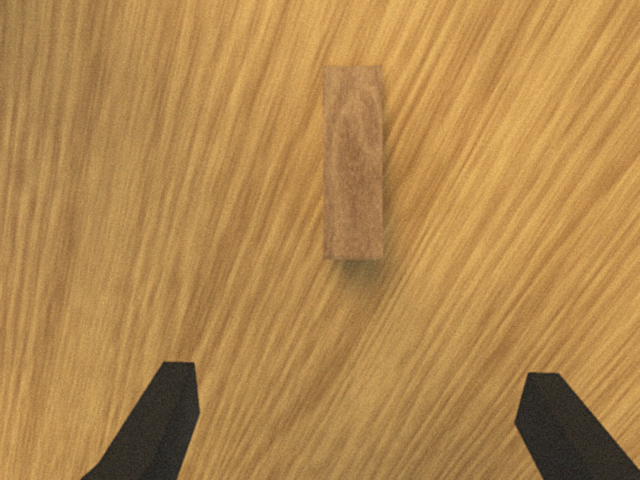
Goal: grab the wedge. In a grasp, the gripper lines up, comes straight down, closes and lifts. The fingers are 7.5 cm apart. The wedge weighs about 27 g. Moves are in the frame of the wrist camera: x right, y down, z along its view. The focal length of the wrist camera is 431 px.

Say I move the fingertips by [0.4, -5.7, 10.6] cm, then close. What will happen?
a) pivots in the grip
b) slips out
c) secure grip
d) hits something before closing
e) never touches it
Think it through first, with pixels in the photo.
Open fingertips: [268, 192] and [425, 197]
Their height above the table: 1.6 cm
Way in: clear.
The fingers overlap it by 1.7 cm from their tips.
Width at the pads: 2.6 cm
Once gripped, the pads press on it head-on.
Weight: about 27 g
Center of mass: [351, 182], 0.6 cm horizontally from the middle of where it's gripped
The pads can hold that.
Answer: c

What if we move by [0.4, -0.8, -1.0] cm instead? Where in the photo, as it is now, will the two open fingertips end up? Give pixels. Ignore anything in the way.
[206, 365] and [563, 375]

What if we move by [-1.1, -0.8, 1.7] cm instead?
[173, 339] and [450, 347]
